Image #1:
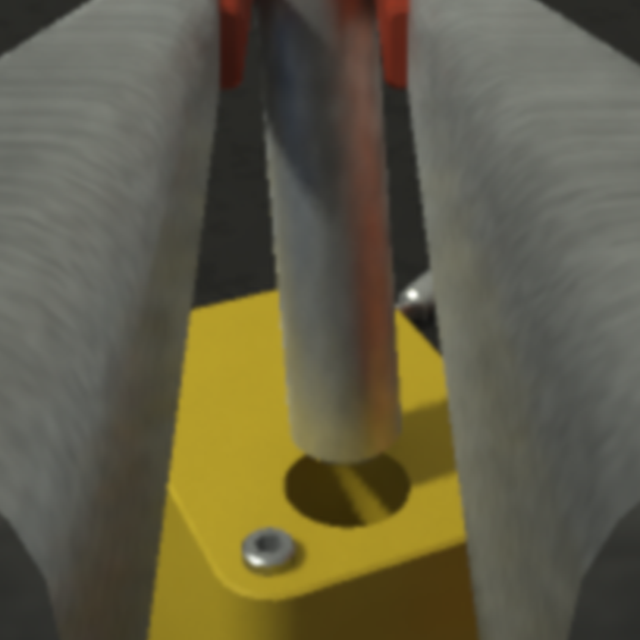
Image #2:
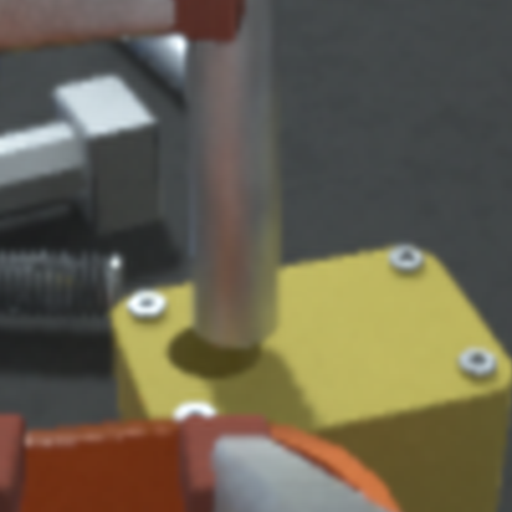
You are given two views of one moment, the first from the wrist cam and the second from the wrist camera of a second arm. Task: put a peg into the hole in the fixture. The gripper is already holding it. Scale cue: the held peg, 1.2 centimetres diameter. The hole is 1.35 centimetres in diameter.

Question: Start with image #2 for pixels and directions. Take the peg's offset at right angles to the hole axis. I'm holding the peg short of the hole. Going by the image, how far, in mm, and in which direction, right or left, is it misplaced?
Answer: 3.1 mm, right

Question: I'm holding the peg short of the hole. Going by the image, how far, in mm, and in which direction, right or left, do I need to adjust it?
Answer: 3.1 mm, left

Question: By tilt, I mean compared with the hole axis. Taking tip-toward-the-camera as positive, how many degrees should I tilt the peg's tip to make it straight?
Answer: -4 degrees
